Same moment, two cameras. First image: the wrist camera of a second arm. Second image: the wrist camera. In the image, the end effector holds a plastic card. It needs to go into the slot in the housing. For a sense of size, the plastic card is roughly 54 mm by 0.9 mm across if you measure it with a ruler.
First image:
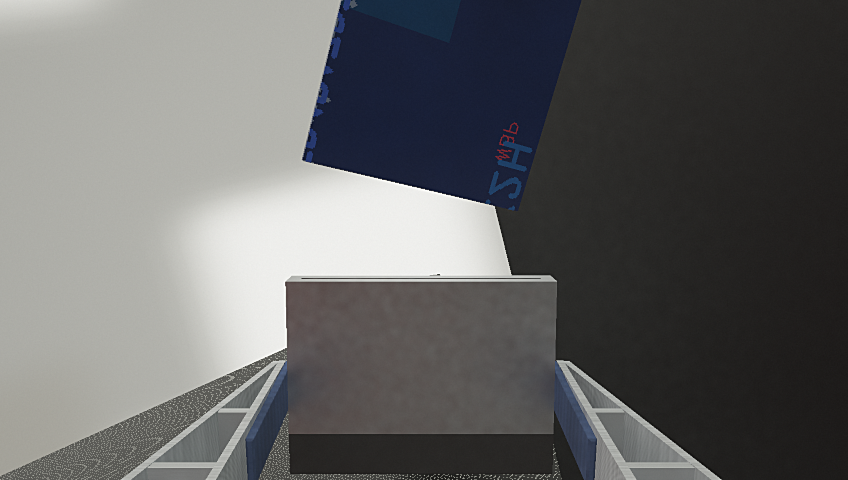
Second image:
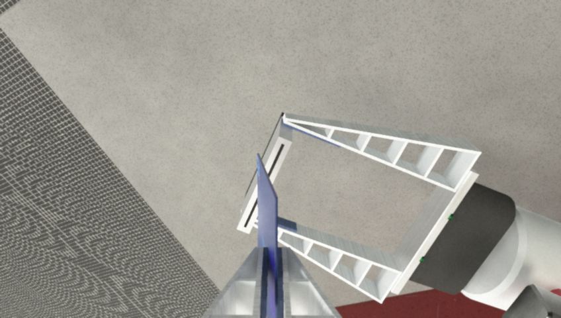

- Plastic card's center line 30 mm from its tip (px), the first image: (453, 55)
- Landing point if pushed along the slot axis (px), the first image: (417, 278)
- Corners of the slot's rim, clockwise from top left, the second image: (281, 144), (284, 145), (246, 226), (243, 225)
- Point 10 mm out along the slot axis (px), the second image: (261, 196)
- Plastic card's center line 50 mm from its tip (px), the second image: (266, 242)
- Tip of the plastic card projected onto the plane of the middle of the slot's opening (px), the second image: (261, 188)
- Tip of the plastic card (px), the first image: (417, 187)
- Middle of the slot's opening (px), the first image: (421, 278)
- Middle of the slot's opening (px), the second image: (263, 187)
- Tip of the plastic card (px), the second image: (258, 206)
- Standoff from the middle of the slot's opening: 20.6 mm
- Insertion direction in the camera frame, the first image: [0.00, 0.99, 0.11]
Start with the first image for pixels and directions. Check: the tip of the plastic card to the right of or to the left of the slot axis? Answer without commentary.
Left
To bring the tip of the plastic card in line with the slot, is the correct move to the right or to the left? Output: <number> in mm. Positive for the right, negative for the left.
0.8
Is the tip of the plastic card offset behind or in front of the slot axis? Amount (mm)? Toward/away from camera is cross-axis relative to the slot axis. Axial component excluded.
Behind, 0.5 mm
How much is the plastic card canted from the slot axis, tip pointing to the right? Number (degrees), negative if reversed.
-15.4
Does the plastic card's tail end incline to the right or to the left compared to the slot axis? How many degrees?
Right, 15.4°
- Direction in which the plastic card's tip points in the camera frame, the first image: [-0.27, 0.95, 0.16]
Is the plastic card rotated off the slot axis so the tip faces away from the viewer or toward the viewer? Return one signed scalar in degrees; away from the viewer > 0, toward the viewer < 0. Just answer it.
3.2
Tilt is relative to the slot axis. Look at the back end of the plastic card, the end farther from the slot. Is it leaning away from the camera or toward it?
Toward it
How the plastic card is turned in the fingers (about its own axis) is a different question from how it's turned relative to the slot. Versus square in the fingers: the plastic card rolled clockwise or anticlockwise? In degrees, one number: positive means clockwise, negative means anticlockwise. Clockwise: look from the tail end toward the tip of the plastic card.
-0.7
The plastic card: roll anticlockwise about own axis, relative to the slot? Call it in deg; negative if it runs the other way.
22.7
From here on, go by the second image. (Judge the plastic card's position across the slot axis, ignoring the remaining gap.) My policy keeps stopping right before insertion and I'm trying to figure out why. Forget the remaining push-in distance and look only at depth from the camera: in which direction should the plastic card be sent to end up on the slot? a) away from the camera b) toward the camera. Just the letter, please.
b
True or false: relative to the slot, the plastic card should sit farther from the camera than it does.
False
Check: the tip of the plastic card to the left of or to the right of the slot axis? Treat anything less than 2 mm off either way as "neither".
neither
